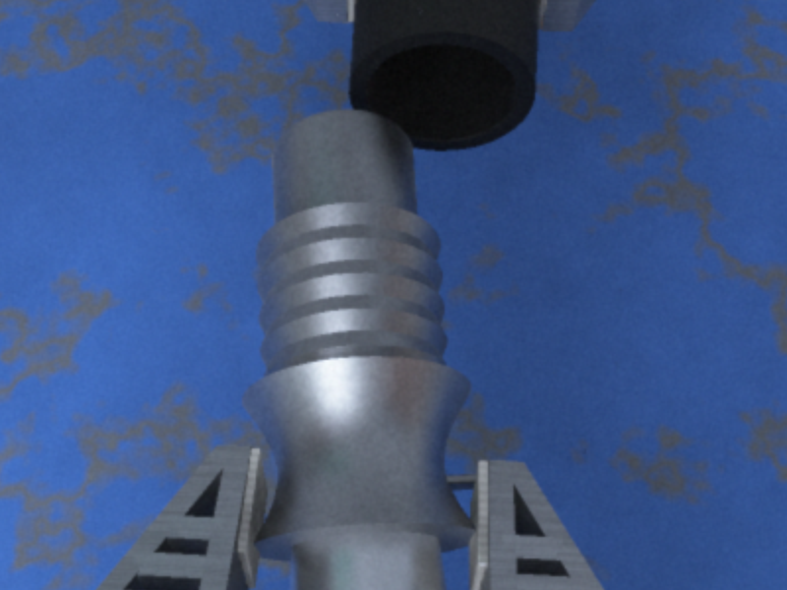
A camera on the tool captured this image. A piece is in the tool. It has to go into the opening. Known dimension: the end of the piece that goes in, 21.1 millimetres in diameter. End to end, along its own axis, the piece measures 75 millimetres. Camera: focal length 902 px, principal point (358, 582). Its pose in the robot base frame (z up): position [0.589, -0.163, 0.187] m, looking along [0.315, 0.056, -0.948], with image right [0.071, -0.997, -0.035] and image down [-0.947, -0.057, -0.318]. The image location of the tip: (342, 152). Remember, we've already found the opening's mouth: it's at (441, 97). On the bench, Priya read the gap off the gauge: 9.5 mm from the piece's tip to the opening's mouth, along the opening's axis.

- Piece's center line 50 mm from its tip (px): (361, 480)
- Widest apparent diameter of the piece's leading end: 135 px
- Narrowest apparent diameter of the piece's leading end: 80 px
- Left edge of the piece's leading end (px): (275, 156)
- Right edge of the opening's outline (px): (515, 101)
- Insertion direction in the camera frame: [0.06, -0.99, 0.10]
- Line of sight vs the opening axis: 56 degrees
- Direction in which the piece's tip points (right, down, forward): [-0.06, -0.99, 0.12]
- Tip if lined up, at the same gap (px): (437, 157)
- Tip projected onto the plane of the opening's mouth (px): (346, 93)
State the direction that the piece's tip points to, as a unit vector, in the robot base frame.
[0.97, 0.12, 0.20]
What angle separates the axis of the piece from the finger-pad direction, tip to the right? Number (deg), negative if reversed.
-7
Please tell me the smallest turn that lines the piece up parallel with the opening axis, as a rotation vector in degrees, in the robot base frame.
[2, -1, -7]
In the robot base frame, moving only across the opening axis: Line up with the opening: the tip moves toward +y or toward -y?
-y
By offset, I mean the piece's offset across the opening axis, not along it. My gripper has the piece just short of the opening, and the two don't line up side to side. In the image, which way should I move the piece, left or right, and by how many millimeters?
Right, 14.2 mm
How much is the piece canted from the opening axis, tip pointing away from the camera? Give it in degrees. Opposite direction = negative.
1
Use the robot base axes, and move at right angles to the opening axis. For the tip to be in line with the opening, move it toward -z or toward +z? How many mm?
-z, 0.4 mm
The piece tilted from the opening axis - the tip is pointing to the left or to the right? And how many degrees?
Left, 7 degrees
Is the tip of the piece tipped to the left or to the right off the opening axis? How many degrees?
Left, 7 degrees
